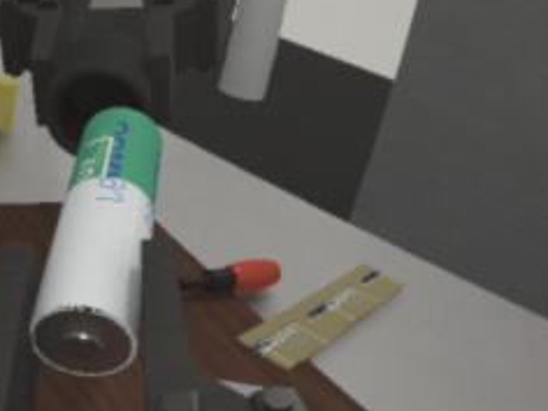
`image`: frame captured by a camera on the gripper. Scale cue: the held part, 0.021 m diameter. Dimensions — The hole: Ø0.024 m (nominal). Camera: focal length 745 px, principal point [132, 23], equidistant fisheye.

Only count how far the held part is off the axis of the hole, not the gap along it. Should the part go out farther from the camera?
Yes
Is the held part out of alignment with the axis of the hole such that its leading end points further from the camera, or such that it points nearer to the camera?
nearer
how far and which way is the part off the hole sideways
7.3 mm right
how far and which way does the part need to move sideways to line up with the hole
7.3 mm left
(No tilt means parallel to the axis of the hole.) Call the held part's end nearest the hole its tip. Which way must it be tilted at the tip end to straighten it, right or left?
left
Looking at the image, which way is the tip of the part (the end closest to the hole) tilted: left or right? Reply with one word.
right
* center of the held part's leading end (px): [122, 140]
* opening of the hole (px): [97, 117]
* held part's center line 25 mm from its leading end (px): [111, 199]
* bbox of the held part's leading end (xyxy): [83, 107, 162, 172]
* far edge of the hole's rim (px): [95, 152]
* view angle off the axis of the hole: 29.7°
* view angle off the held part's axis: 34.6°
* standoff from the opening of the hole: 14.6 mm
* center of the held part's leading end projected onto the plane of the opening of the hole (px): [123, 113]
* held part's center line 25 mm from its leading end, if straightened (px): [119, 195]
